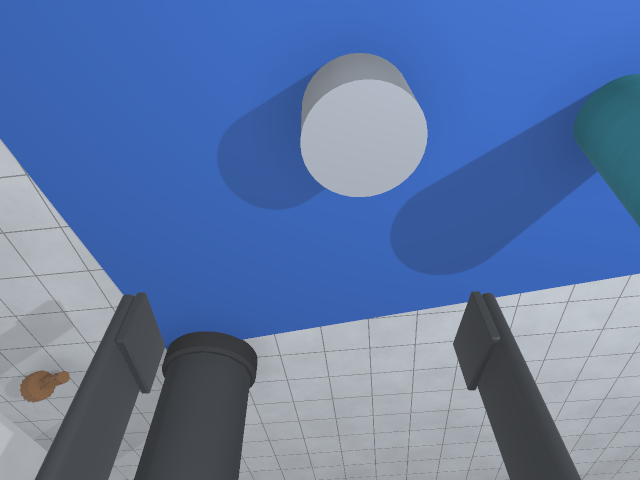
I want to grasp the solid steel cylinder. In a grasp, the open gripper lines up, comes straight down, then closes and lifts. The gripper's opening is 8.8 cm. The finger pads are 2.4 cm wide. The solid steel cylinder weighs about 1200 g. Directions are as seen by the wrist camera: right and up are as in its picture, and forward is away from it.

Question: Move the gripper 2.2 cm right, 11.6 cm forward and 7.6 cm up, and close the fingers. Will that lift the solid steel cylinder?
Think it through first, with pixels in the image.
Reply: Open fingertips: [276, 147] and [429, 148]
Their height above the table: 3.0 cm
Way in: clear.
The fingers overlap it by 1.5 cm from their tips.
Width at the pads: 6.7 cm
Once gripped, the pads press on it head-on.
Weight: about 1200 g
Center of mass: [359, 126], 1.0 cm horizontally from the middle of where it's gripped
The pads can hold that.
Answer: Yes

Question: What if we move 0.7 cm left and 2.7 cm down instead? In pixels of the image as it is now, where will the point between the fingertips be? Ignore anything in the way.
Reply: [287, 410]

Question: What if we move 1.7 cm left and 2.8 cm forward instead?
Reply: [263, 304]

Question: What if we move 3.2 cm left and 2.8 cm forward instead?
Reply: [224, 302]

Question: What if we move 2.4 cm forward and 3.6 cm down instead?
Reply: [311, 407]

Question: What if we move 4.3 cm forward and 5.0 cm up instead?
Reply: [312, 170]

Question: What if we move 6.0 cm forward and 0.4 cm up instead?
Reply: [313, 282]

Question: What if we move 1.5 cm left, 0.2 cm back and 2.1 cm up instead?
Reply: [256, 248]
